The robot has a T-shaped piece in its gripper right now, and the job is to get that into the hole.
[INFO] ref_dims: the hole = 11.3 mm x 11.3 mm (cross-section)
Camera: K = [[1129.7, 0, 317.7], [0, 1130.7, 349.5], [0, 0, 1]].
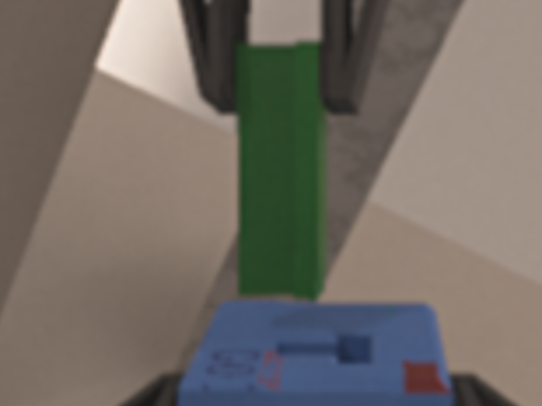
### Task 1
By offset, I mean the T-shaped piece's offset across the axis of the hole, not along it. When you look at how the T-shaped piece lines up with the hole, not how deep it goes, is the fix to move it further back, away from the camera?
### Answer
No

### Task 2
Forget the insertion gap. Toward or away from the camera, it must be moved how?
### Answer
Toward the camera

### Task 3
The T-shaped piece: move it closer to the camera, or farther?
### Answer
Closer

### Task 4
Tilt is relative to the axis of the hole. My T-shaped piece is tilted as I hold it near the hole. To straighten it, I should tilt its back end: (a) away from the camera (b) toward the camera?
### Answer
b

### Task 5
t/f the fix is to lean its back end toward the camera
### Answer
true

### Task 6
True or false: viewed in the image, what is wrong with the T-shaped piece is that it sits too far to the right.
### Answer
False

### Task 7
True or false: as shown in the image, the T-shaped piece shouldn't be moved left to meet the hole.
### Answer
True

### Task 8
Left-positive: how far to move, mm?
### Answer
-5 mm
